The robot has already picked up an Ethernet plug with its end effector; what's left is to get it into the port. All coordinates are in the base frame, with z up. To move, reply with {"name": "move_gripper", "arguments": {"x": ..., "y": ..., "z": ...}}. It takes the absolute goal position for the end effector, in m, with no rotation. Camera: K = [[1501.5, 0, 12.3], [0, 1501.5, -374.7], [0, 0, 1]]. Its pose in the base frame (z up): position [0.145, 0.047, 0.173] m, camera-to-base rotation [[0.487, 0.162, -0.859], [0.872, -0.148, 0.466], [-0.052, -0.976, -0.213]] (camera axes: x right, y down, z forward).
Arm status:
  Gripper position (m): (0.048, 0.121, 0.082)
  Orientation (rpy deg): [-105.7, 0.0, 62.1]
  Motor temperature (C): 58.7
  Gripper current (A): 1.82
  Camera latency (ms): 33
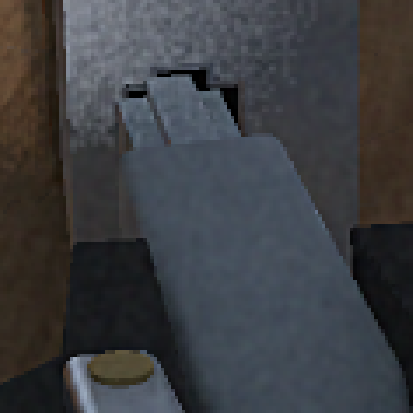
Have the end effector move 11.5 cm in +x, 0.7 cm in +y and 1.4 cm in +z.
{"name": "move_gripper", "arguments": {"x": 0.163, "y": 0.128, "z": 0.096}}
